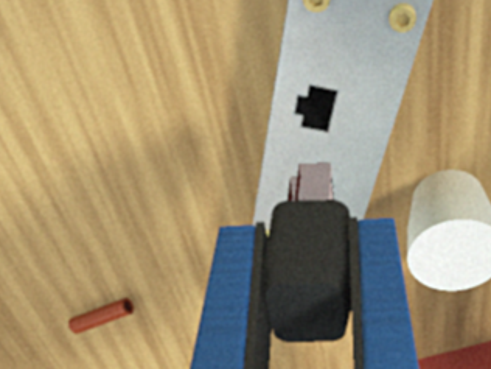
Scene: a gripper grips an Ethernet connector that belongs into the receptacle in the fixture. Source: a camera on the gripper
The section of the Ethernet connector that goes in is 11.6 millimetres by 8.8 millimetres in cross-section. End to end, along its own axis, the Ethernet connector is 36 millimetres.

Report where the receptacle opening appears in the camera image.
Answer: (318, 109)
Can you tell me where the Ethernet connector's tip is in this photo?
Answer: (317, 185)
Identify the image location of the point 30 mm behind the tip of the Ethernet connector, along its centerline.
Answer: (308, 288)
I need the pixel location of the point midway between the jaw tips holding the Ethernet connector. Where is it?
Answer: (310, 244)
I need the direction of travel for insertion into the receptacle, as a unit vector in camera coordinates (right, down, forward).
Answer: [-0.03, -0.75, 0.66]
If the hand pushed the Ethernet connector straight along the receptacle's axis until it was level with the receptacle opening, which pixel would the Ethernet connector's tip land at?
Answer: (321, 98)
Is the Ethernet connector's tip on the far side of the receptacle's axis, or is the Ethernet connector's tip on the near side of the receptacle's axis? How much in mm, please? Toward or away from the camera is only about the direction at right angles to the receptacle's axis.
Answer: near side, 3.0 mm
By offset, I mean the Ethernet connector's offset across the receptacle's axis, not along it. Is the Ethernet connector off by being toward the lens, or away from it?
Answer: Toward the lens, 3.0 mm.
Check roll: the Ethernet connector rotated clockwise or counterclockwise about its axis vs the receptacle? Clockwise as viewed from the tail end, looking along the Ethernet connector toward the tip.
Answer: counterclockwise
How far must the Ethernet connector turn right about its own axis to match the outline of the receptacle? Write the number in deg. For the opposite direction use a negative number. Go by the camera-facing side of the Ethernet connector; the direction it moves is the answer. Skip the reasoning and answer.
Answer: 16
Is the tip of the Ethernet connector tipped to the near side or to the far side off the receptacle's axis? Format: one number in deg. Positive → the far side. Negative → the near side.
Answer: 1
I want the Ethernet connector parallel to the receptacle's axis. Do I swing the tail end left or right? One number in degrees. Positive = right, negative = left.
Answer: 1
